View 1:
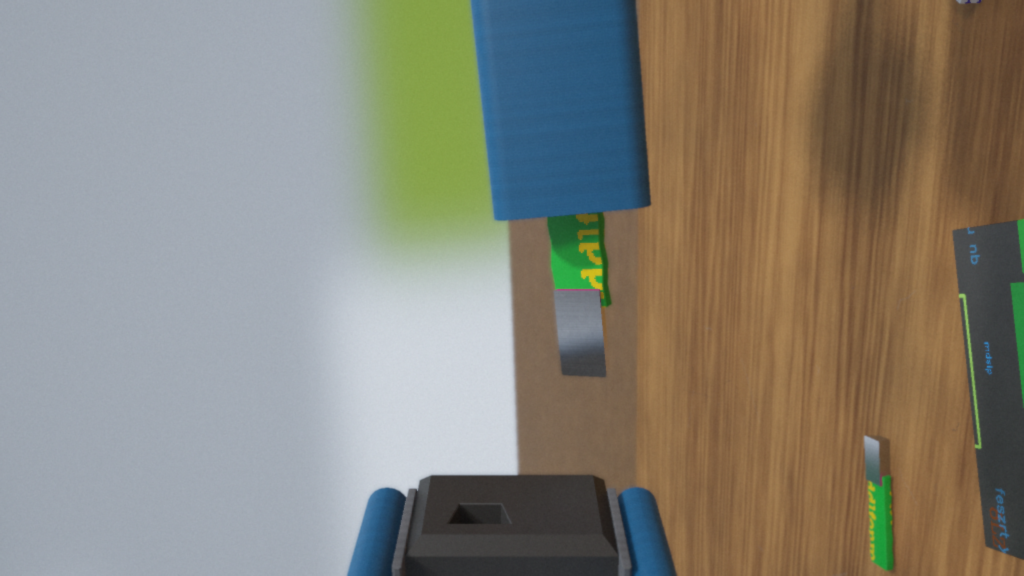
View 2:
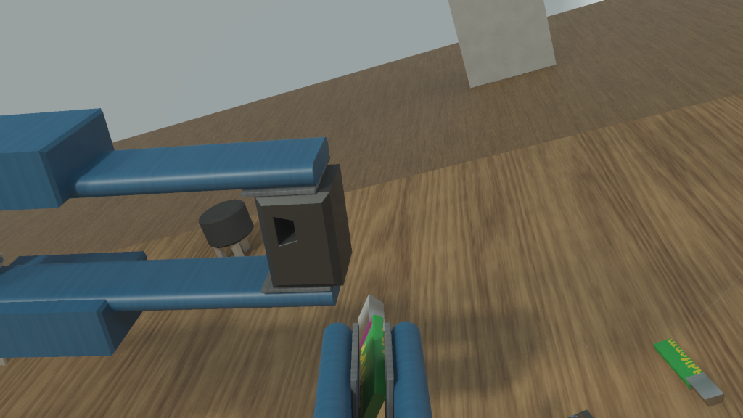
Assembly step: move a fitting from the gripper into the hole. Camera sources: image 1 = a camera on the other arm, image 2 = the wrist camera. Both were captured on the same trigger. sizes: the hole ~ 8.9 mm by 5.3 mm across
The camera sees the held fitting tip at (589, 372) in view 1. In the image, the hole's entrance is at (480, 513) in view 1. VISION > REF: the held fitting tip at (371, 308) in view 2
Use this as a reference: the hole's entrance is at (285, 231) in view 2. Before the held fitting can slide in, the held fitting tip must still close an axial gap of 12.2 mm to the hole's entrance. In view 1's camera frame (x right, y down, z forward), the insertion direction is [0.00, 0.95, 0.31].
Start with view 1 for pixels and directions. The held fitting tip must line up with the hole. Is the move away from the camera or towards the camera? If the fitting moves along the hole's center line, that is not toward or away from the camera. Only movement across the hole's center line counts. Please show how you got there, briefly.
View 1: tip at (589, 372), hole at (480, 513)
View 2: tip at (371, 308), hole at (285, 231)
Let g be the gap along the axis, d the offset away from view 1's camera, and s the offset to the right in view 1
s ≈ 16.7 mm
In view 1 it looks 22.2 mm out along the axis: 0.85 g + 0.53 d - 0.04 s = 22.2
In view 2 it looks 28.8 mm across the axis (right is positive): 0.88 d + 0.48 s = 28.8
Solving: g = 12.2 mm, d = 23.6 mm
Answer: towards
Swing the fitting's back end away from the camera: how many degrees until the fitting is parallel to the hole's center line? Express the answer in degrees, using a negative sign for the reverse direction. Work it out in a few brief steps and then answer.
Tip at (589, 372)
20 mm back along its center line: (578, 253)
If it were straight, that would be at (592, 256)
The difference has a component of 4.3 px away from the camera
At about 1.76 px/mm, that's 4.3 / 1.76 = 2.4 mm
Its back end leans asin(2.4 / 20) = 7° that way, so its tip points towards the camera
Answer: -7
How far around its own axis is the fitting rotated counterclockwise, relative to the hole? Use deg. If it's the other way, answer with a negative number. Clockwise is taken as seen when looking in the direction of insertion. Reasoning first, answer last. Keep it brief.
Across its tip, its midline runs from (567, 371) to (611, 373)
Matched to the hole, that would run from (565, 374) to (613, 370)
So it's rolled about 27° clockwise
Answer: -27
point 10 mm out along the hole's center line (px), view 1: (479, 451)
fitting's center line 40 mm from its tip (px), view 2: (372, 404)
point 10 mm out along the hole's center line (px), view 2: (276, 250)
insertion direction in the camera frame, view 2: [0.11, -0.46, 0.88]
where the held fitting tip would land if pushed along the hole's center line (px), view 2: (376, 282)
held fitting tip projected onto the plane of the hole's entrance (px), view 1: (587, 438)
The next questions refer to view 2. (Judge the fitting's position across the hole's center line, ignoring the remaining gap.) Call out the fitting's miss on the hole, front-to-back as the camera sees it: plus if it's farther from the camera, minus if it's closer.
+7.4 mm
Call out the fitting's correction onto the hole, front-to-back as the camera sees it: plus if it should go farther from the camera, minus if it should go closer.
-7.4 mm
